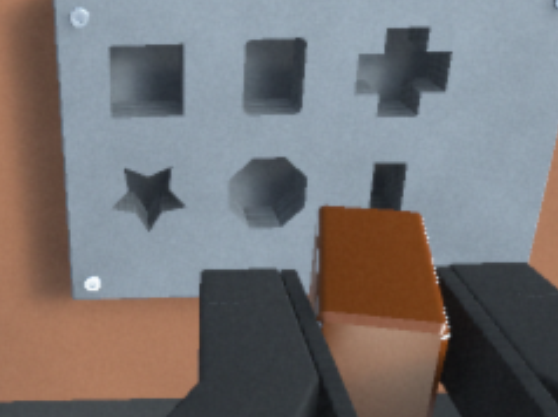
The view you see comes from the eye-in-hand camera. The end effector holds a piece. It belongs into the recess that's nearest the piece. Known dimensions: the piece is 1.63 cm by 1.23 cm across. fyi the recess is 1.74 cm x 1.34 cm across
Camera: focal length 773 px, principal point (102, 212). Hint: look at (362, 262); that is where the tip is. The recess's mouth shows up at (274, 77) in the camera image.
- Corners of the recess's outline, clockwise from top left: (245, 39), (307, 37), (301, 114), (242, 115)
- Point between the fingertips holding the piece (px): (358, 307)
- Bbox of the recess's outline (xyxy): [242, 37, 307, 115]
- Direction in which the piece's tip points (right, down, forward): [0.24, -0.46, 0.85]
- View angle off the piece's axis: 31 degrees
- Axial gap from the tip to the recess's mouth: 82.0 mm
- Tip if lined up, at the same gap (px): (392, 254)
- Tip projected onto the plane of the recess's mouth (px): (257, 83)
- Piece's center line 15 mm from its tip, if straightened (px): (401, 329)

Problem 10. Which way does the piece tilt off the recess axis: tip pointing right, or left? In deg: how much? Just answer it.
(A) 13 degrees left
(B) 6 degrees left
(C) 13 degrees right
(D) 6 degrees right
C

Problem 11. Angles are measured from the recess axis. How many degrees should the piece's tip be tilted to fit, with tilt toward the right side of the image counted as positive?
-13°

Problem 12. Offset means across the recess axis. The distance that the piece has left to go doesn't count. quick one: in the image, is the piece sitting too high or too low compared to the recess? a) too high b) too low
b

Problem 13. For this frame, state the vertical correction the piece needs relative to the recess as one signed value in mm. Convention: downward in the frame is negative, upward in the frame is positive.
+1.3 mm

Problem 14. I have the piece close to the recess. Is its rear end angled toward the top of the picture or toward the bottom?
Bottom

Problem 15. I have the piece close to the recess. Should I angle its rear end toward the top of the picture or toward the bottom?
Top
